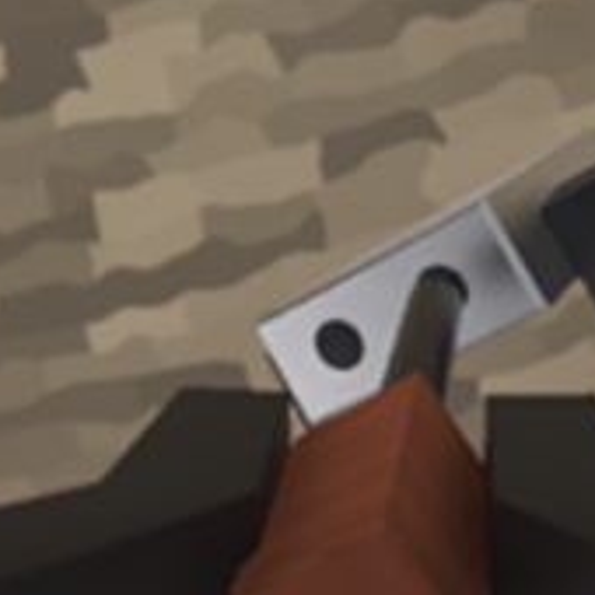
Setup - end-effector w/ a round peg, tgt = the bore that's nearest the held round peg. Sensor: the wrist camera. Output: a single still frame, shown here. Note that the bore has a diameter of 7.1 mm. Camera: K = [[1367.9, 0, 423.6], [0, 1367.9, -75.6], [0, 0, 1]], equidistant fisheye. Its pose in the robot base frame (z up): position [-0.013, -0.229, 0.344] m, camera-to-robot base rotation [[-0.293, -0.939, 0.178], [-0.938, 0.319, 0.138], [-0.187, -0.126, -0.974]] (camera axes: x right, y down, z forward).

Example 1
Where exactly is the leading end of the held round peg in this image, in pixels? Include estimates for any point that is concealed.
[434, 307]
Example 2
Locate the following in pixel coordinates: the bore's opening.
[440, 292]
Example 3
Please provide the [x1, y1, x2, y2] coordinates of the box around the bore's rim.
[413, 264, 468, 319]
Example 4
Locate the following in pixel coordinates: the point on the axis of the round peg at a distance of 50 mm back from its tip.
[386, 503]
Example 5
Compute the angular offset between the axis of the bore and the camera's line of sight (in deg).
26 degrees
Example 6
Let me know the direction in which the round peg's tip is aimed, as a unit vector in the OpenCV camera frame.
[0.08, -0.05, 1.00]
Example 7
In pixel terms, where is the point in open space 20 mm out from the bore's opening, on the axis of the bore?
[378, 340]
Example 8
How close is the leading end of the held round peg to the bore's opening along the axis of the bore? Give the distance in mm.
10.8 mm
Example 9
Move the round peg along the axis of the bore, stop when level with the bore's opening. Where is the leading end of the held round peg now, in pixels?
[464, 282]
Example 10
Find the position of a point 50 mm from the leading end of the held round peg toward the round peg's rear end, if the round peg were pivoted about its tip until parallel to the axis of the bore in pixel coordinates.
[223, 470]
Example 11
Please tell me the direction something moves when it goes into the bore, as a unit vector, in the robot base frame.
[0.08, -0.20, -0.98]
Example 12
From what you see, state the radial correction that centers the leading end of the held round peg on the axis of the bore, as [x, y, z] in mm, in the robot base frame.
[-0.4, 3.3, -0.7]
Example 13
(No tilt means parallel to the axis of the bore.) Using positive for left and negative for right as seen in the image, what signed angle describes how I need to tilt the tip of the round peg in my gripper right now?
-16°
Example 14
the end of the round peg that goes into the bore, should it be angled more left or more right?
right
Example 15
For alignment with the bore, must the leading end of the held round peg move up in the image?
No
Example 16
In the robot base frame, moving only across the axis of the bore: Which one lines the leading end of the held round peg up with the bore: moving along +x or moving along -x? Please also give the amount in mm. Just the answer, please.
-x, 0.4 mm
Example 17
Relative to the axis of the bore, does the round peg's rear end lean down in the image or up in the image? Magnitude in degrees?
Down, 1 degree
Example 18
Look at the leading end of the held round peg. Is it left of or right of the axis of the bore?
Right
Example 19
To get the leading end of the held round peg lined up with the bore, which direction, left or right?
Left
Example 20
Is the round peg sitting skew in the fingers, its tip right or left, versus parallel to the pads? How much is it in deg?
Right, 4 degrees
